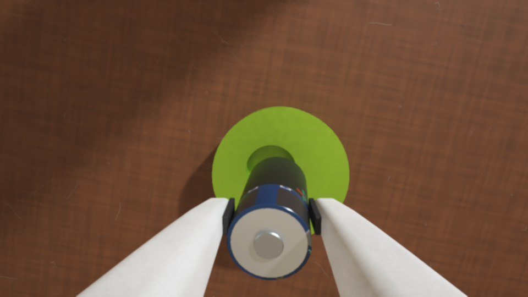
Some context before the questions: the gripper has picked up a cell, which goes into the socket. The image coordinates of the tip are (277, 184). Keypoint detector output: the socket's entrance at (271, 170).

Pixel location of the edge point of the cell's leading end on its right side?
(306, 185)

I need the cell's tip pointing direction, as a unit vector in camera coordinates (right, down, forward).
[0.08, -0.26, 0.96]

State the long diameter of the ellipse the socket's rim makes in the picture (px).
51

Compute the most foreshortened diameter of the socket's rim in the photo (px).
49

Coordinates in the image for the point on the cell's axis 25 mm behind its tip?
(273, 208)

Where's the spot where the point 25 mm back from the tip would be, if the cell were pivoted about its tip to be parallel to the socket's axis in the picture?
(278, 201)

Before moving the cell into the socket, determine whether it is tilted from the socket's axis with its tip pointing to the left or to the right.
right

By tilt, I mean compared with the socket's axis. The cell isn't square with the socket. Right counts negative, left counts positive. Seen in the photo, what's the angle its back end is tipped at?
4°

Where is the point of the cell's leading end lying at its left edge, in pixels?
(248, 183)

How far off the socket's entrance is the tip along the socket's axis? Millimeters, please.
Hard to tell from nearly end-on: roughly 14 to 32 mm. A look from the side would settle it.

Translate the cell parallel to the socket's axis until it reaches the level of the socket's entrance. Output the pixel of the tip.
(276, 170)

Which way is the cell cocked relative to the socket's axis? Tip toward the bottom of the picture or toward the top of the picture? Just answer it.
up
